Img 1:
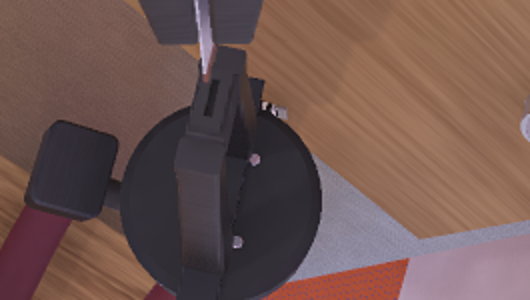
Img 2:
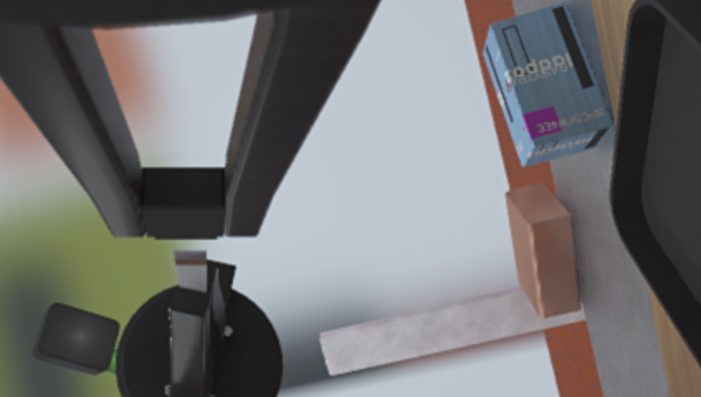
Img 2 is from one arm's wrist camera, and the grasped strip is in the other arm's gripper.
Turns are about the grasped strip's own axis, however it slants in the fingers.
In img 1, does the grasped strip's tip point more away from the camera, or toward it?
Away
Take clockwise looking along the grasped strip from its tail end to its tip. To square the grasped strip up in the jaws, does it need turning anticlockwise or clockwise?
Anticlockwise
